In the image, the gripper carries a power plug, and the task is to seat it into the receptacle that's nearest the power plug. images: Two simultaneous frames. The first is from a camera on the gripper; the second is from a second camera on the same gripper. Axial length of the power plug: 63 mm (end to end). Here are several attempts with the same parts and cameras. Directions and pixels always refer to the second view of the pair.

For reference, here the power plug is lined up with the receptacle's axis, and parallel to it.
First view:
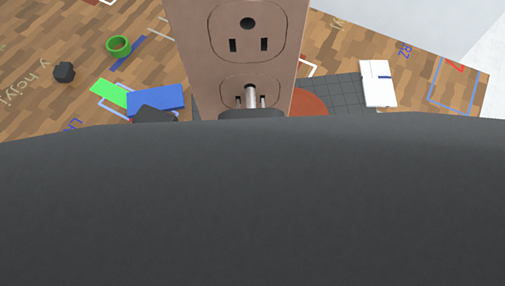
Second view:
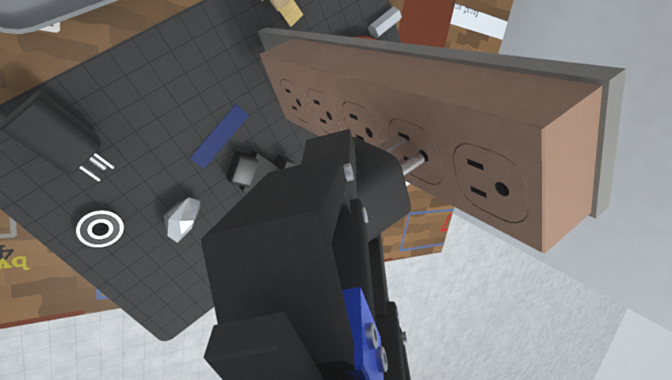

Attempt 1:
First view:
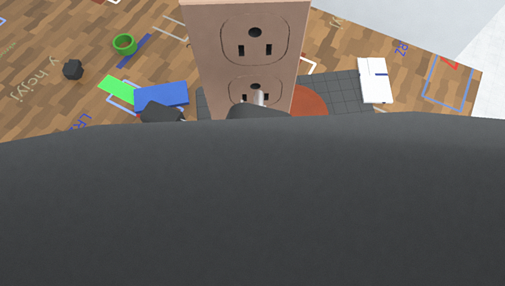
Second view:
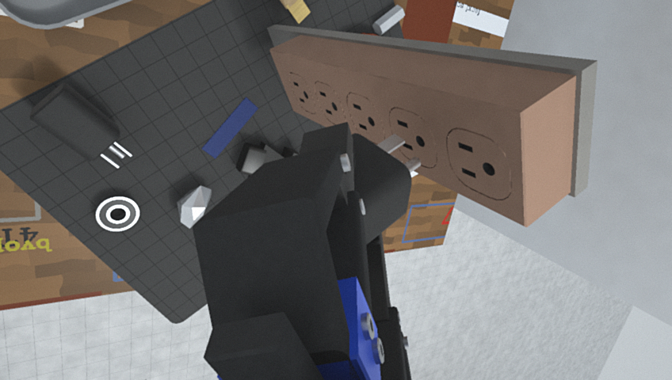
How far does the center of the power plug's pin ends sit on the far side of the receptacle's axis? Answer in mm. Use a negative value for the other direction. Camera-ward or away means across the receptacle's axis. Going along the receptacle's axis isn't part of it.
-8.6

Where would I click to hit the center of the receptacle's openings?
(411, 138)

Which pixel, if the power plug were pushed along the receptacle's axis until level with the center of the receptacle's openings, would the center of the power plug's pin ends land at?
(426, 142)

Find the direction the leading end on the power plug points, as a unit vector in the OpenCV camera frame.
[0.73, -0.50, 0.46]

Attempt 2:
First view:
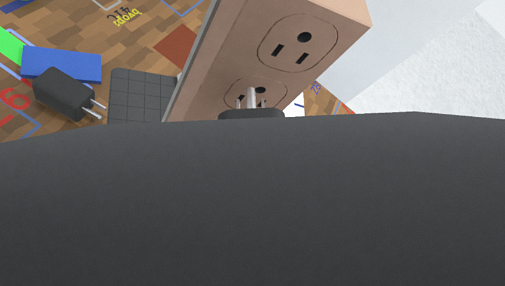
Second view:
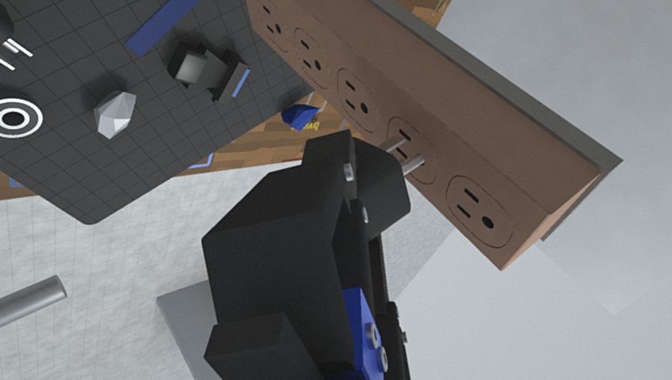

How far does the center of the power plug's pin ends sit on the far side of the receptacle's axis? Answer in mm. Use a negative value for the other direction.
-5.6

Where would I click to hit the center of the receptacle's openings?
(410, 151)

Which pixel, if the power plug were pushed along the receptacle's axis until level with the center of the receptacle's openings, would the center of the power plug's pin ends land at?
(417, 149)

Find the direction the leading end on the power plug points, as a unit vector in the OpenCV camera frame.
[0.80, -0.51, 0.32]

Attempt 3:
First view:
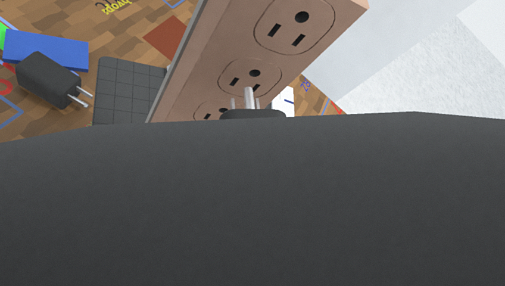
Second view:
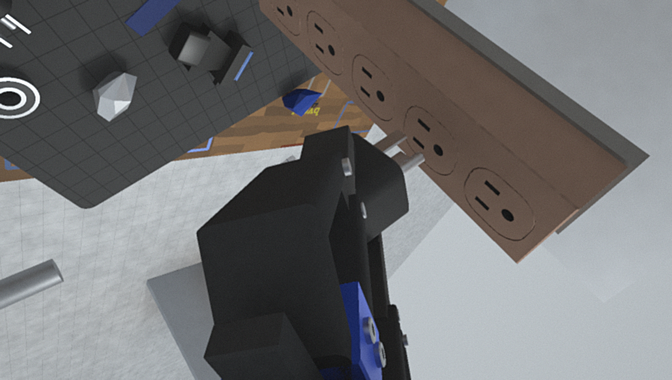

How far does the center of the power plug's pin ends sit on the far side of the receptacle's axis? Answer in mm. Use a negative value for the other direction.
-2.4

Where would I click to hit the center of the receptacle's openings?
(428, 141)

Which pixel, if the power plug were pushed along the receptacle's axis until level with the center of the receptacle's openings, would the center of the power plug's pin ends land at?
(430, 137)

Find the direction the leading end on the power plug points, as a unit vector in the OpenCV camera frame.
[0.79, -0.54, 0.27]

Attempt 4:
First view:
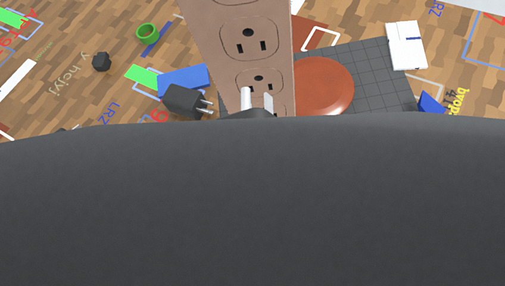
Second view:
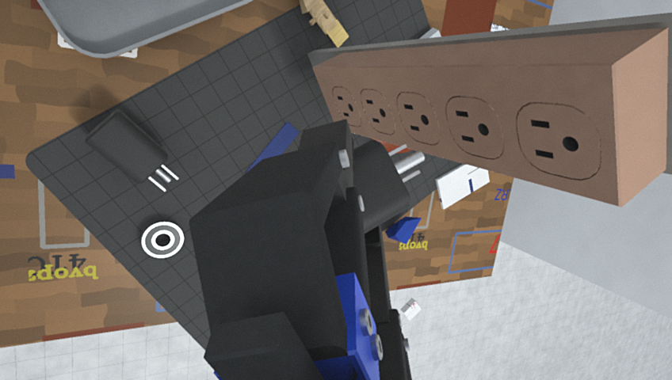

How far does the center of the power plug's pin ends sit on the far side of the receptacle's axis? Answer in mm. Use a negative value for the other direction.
3.0

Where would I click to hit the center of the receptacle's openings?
(473, 127)

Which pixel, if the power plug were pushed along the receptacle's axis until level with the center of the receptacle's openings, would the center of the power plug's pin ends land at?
(466, 125)

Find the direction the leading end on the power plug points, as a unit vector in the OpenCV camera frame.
[0.84, -0.46, 0.27]
